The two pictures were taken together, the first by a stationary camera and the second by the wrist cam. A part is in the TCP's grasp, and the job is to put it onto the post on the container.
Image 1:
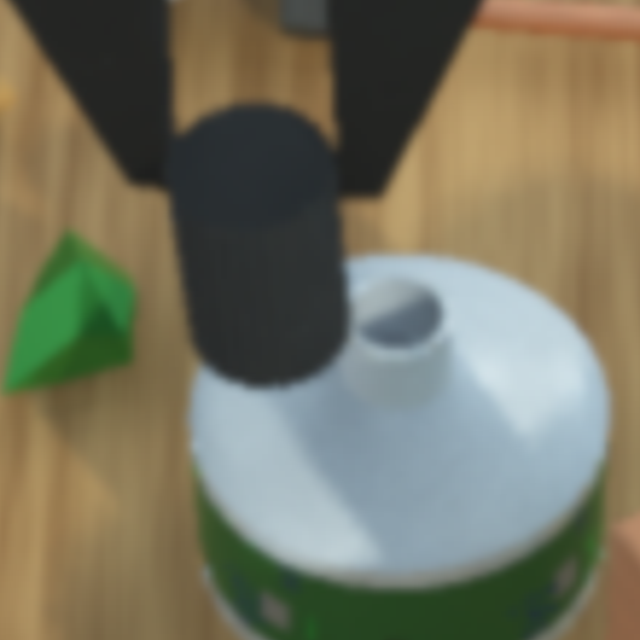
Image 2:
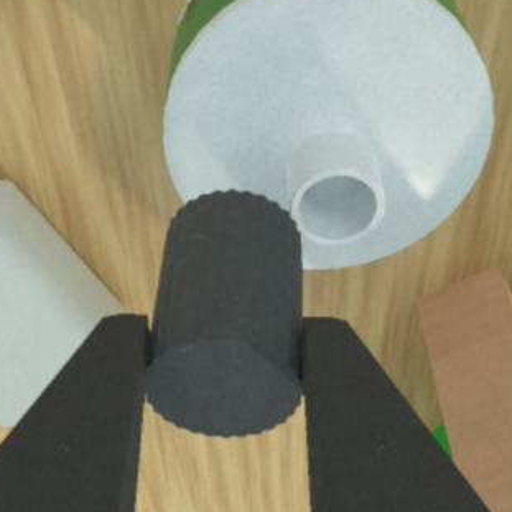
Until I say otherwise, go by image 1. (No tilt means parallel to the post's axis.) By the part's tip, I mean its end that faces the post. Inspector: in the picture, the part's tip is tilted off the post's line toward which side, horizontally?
Right

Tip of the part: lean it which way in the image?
Left

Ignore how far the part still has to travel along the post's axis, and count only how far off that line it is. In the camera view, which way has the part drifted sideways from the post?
To the left

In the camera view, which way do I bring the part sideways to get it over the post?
To the right

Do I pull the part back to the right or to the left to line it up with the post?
right

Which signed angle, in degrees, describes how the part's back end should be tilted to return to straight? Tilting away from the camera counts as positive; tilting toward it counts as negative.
+2°

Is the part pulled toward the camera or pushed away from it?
pulled
